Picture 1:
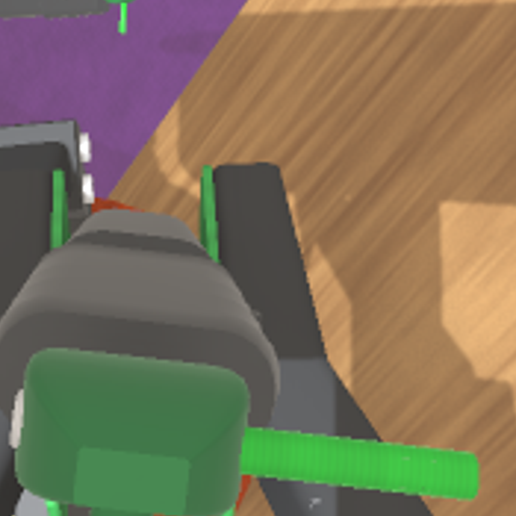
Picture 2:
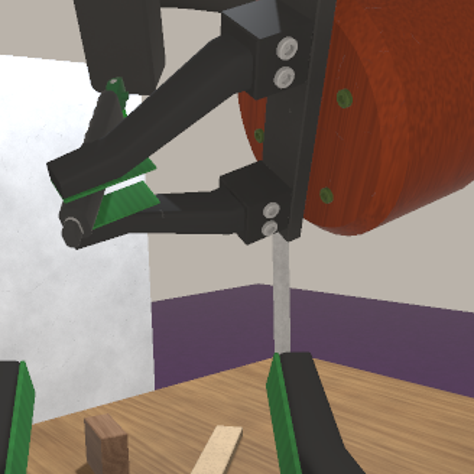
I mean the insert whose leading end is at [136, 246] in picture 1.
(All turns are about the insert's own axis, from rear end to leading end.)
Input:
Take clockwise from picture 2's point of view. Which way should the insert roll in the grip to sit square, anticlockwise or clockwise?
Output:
Clockwise
